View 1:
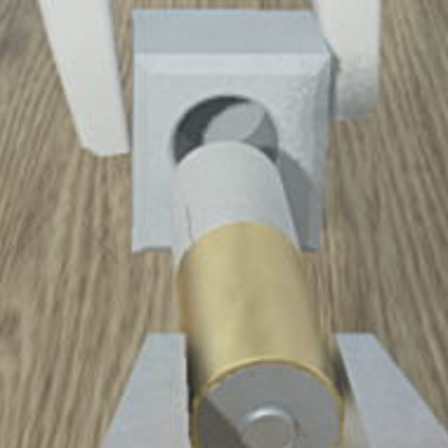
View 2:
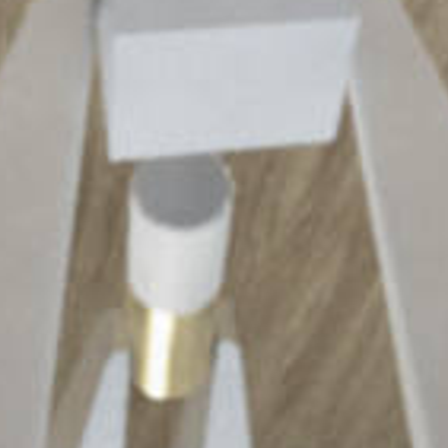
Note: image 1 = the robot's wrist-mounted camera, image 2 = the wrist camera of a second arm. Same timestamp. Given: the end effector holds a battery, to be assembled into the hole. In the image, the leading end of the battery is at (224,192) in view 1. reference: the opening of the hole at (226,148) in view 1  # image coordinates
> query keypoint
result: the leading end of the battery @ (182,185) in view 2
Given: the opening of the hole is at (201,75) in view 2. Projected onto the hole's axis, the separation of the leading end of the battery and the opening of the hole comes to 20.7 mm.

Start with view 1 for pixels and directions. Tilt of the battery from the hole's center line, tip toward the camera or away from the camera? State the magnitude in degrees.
Toward, 1.4°

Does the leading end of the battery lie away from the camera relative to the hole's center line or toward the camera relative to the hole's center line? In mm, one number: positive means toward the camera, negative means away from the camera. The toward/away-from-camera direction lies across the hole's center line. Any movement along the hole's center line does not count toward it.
2.7
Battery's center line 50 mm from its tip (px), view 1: (267,426)
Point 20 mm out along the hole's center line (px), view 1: (237,207)
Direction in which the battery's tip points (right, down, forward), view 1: [-0.03, -0.36, 0.93]
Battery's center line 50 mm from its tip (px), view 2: (167,354)
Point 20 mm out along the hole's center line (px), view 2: (192,166)
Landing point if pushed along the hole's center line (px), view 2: (191,90)
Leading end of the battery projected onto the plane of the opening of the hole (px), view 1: (214,132)
